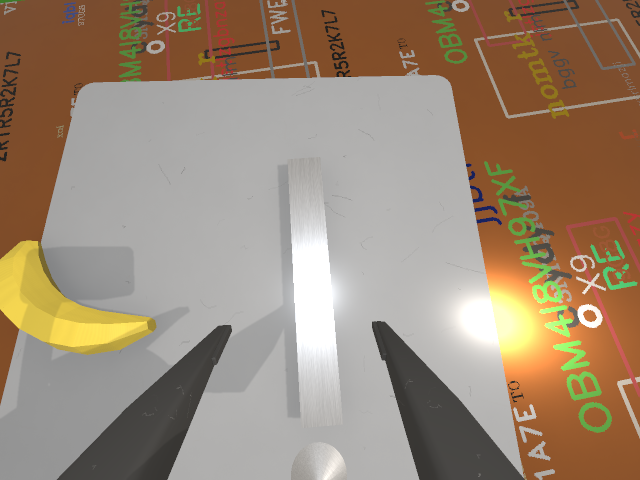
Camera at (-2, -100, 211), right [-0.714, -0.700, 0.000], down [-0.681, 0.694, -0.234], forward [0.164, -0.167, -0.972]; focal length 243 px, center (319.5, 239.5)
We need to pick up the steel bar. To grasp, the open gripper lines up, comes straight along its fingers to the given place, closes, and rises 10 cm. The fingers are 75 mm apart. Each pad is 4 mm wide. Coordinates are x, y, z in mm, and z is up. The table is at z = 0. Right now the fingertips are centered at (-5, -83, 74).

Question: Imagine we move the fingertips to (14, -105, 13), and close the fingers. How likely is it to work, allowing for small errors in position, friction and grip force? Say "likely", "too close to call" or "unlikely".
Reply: too close to call
